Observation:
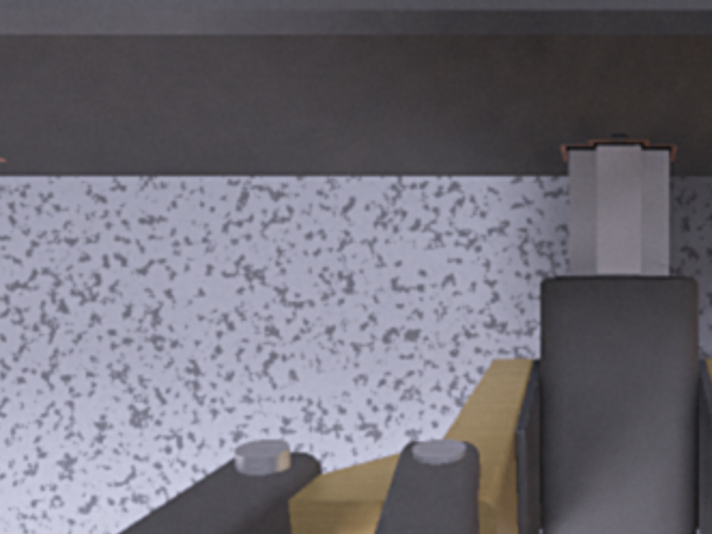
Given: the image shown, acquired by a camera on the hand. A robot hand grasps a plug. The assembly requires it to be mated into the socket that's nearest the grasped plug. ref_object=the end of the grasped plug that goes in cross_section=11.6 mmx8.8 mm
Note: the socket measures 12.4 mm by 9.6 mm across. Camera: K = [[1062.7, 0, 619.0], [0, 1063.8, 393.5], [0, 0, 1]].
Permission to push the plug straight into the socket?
Yes. It's lined up and straight, so guide it straight in.
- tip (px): (618, 155)
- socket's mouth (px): (618, 153)
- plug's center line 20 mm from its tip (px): (619, 322)
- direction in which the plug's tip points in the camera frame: [0.00, -1.00, 0.00]
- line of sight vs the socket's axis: 77°

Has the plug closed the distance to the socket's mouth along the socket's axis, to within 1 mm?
yes
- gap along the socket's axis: 0 mm
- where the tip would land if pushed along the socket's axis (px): (618, 153)
